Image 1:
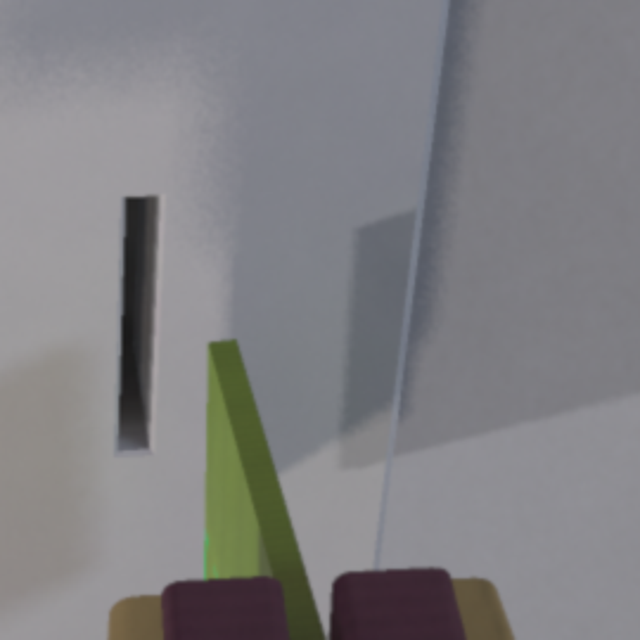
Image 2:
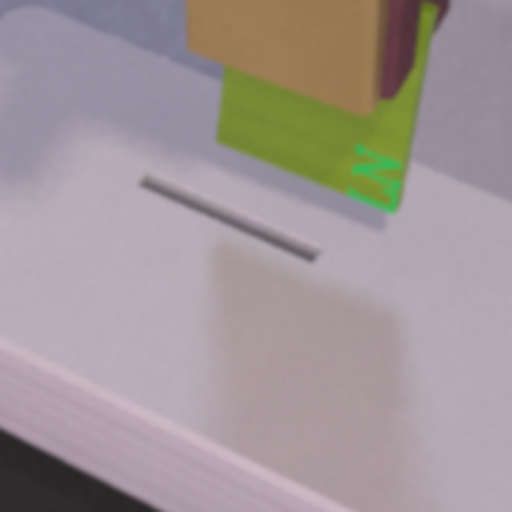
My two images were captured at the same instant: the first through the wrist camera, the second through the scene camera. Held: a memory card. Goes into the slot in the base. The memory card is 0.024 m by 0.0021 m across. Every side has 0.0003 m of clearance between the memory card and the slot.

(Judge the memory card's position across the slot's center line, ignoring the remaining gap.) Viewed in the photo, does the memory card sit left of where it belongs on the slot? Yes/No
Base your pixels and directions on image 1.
No

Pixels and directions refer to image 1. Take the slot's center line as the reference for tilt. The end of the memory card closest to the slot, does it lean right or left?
It leans left.

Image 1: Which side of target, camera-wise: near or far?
Far.

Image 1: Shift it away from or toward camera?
Toward

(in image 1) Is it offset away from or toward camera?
Away

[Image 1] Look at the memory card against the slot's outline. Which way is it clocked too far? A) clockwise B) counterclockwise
B

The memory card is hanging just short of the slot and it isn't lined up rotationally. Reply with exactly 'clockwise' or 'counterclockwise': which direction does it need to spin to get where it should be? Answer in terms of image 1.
clockwise
